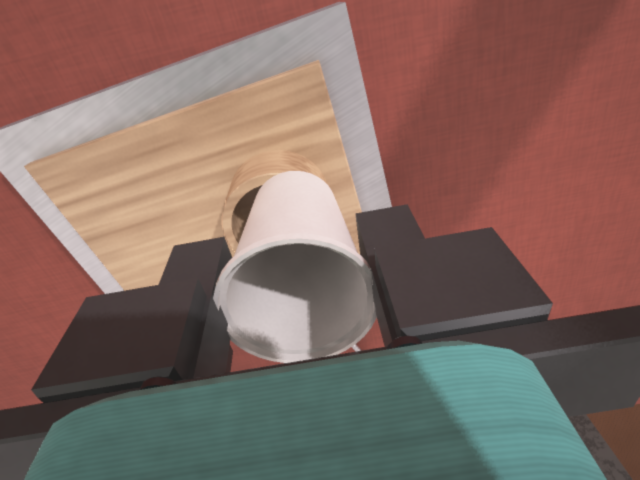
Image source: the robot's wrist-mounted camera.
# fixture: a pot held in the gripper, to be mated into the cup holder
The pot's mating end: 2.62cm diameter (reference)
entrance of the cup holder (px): (278, 225)
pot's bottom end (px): (295, 209)
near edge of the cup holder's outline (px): (278, 183)
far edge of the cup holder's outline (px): (278, 263)
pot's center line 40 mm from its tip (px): (297, 290)
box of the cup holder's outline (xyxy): [231, 183, 324, 263]
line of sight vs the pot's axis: 28.0 degrees
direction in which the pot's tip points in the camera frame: [-0.07, -0.55, 0.83]
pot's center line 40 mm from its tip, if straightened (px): (298, 290)
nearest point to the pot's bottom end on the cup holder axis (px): (278, 226)
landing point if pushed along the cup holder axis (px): (295, 208)
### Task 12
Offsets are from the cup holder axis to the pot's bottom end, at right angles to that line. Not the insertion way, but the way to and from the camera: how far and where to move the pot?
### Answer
6.4 mm farther from the camera
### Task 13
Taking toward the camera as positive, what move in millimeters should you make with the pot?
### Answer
-6.4 mm
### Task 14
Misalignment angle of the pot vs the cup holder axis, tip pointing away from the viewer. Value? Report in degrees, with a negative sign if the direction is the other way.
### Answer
0.0
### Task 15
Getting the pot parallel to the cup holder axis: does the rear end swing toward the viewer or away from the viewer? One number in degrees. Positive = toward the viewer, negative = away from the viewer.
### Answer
0.0
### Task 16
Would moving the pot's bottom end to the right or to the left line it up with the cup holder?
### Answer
left
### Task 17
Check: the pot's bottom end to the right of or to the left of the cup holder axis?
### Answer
right
